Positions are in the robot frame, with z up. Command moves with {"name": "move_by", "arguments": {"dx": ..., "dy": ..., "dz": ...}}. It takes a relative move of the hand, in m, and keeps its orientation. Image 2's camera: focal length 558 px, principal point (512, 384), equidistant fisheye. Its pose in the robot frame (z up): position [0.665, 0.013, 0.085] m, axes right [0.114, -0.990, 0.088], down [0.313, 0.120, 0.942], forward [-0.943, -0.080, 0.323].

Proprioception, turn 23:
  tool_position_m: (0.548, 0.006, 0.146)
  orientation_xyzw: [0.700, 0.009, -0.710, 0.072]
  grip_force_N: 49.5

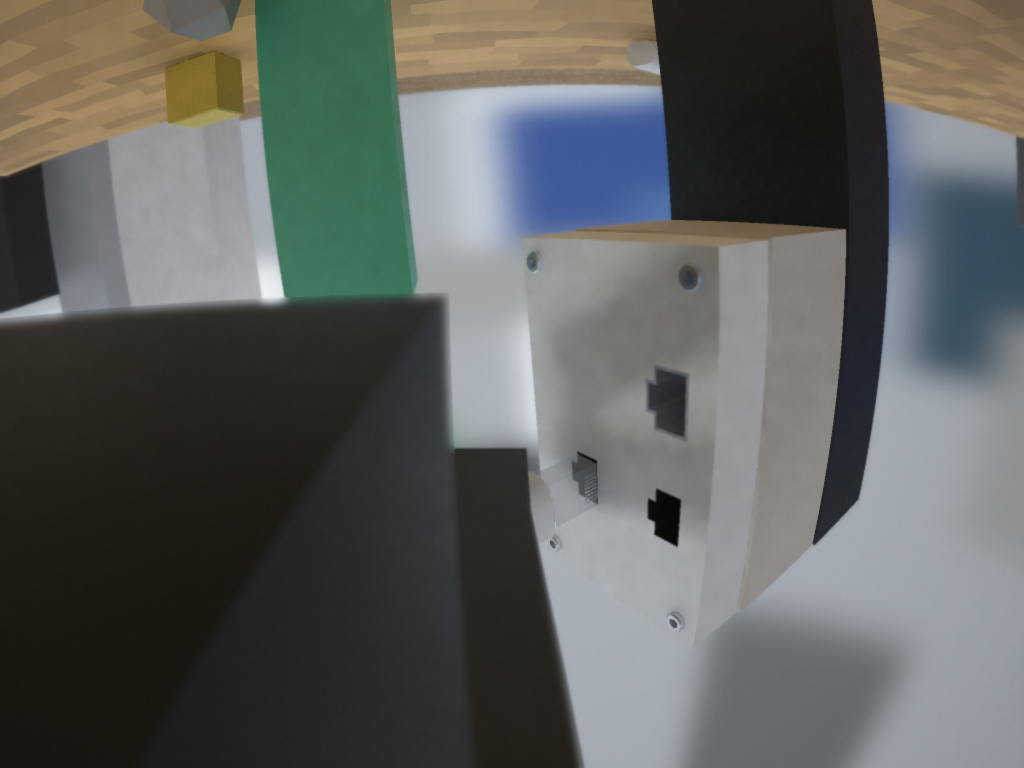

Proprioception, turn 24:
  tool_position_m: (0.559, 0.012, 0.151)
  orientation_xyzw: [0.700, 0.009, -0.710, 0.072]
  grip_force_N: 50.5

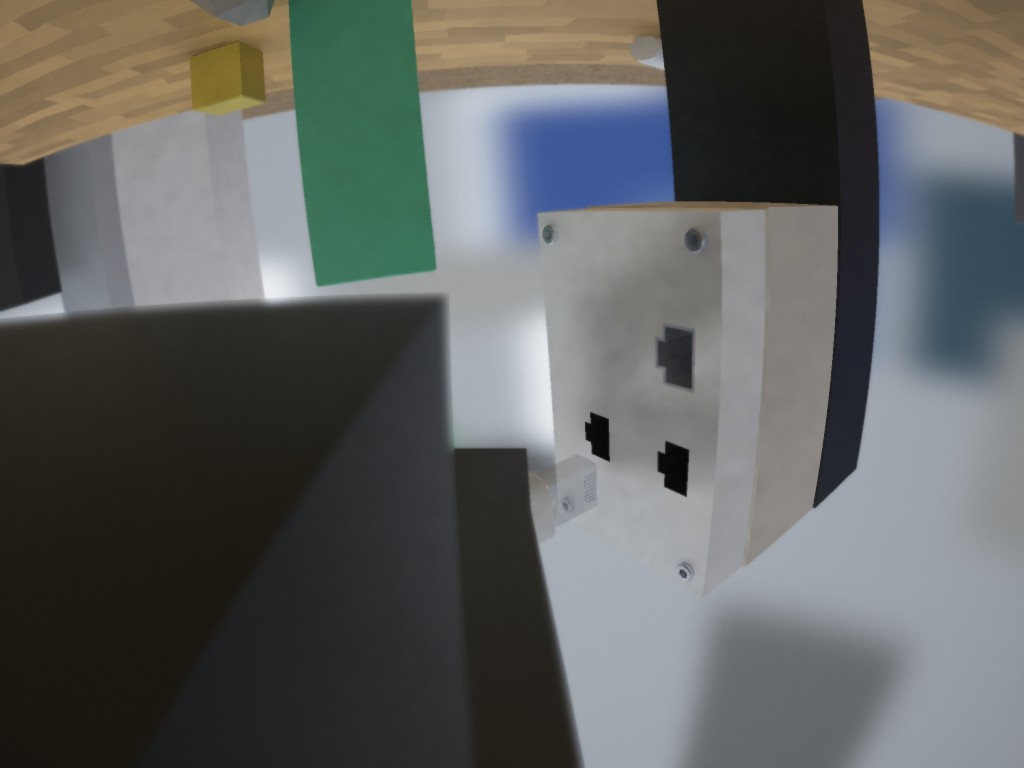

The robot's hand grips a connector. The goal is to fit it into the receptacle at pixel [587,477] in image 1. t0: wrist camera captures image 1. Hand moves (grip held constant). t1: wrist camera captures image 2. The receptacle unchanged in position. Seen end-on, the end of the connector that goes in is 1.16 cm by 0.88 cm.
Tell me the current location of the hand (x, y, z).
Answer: (0.559, 0.012, 0.151)
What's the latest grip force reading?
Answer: 50.5 N
